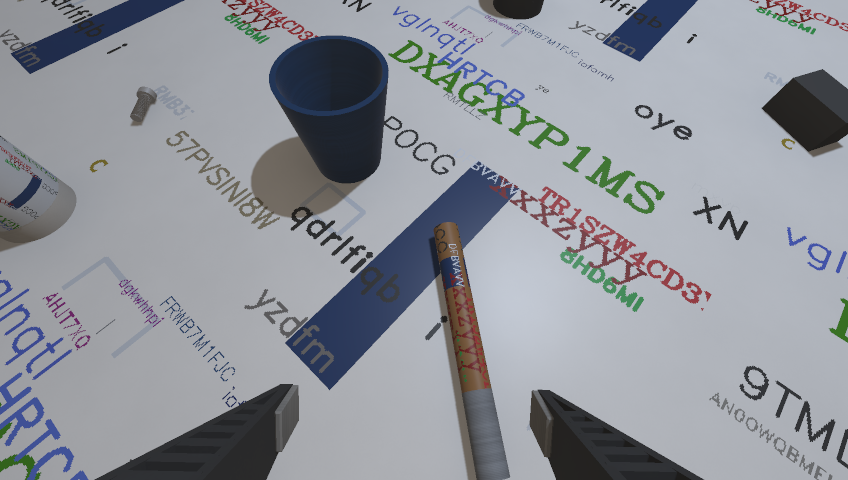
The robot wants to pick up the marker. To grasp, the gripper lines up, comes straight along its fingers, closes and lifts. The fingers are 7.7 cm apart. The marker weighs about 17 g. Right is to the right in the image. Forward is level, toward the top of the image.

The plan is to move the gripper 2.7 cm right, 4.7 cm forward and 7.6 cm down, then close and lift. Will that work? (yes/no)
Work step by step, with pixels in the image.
Open fingertips: (395, 325) and (530, 329)
Their height above the table: 0.9 cm
Way in: clear.
The fingers overlap it by 1.3 cm from their tips.
Width at the pads: 1.6 cm
Once gripped, the pads press on it about 10° from head-on.
Weight: about 17 g
Center of mass: (466, 335)
The pads can hold that.
Answer: yes

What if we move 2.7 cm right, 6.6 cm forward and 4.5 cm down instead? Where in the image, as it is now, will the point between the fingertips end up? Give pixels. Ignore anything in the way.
(468, 275)

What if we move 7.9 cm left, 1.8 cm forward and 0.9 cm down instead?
(202, 354)

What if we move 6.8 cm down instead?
(414, 416)

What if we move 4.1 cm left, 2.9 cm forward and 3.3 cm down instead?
(322, 340)

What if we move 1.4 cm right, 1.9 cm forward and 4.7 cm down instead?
(446, 369)

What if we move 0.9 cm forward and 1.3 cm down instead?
(415, 381)
